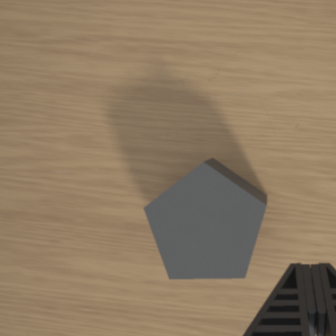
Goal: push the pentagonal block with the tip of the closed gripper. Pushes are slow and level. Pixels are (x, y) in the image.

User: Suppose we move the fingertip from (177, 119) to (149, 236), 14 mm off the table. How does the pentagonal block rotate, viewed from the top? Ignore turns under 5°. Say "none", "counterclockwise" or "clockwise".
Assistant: counterclockwise
